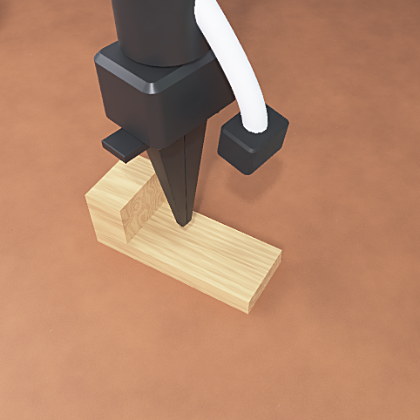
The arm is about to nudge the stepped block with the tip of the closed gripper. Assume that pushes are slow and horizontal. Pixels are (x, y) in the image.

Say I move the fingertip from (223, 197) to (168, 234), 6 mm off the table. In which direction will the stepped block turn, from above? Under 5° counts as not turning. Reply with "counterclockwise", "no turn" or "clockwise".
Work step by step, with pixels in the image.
In the image, it goes mostly left.
The center of mass is at (166, 228). Projected to the push's height, it's at (168, 237).
The push's line passes through the center of mass.
Pushing left, through the center of mass, slides it with almost no turn.
Answer: no turn
